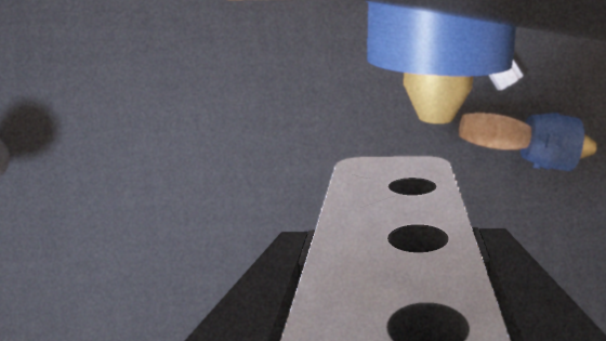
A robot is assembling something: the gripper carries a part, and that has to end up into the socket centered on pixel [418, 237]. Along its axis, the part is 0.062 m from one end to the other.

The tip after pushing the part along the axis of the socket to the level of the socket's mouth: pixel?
(434,265)

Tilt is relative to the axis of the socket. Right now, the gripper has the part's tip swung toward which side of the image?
Left

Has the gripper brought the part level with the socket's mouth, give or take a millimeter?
no

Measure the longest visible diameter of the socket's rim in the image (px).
57 px

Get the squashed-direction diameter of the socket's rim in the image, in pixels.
26 px

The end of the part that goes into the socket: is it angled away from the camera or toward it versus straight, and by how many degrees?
Away from the camera, 2°

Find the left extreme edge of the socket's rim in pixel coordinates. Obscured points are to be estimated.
(389,237)

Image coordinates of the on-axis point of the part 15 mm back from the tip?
(441,33)

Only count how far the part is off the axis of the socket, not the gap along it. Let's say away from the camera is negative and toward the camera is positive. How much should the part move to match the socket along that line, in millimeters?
-11.5 mm

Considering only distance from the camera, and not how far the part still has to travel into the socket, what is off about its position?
It is too close to the camera

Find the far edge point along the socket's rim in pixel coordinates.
(418,225)

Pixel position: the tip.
(435,118)

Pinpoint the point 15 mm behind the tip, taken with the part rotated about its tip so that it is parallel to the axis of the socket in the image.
(436,32)

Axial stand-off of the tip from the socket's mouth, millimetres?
28.9 mm
